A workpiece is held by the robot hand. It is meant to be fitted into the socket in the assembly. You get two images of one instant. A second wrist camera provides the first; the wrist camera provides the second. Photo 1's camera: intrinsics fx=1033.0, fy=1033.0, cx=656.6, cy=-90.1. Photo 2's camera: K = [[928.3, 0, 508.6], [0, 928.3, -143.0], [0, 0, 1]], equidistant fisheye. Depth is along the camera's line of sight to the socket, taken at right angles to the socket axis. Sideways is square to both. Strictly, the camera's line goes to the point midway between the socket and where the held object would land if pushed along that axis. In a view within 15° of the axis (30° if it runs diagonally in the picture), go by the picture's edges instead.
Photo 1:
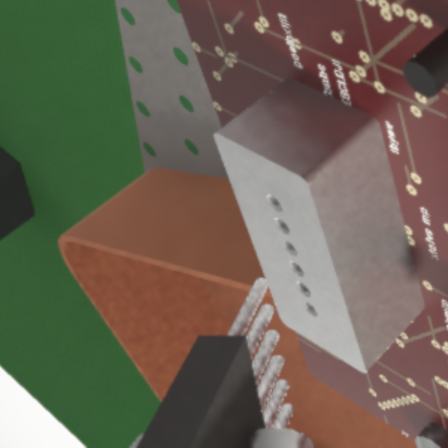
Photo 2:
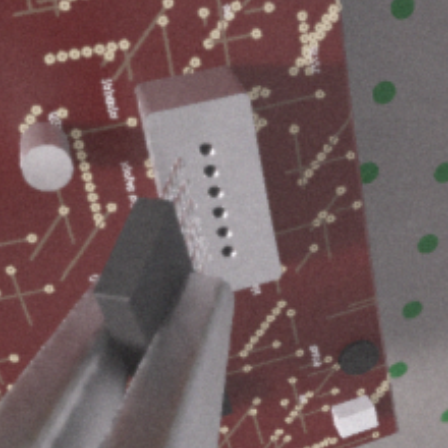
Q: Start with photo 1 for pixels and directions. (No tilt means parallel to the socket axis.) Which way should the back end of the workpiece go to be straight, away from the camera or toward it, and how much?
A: Away from the camera, 28 degrees.

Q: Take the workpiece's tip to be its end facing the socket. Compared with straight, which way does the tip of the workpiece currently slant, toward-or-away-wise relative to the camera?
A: Away from the camera

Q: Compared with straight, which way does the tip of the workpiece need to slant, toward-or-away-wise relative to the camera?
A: Toward the camera

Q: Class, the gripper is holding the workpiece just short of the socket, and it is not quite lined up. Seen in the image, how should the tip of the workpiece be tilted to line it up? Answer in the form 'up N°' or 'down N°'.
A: down 17°

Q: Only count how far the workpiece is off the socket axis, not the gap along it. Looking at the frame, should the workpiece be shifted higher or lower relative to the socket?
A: Higher
